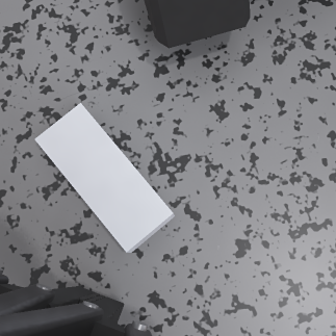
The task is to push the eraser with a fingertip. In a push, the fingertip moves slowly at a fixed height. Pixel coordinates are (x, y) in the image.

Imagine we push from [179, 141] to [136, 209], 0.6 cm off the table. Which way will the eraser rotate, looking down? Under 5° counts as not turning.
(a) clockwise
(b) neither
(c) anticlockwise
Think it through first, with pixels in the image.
In the image, it goes mostly down.
The center of mass is at [106, 178].
The push's line passes right of the center of mass.
Pushing down, right of the center of mass, turns it clockwise.
Answer: a
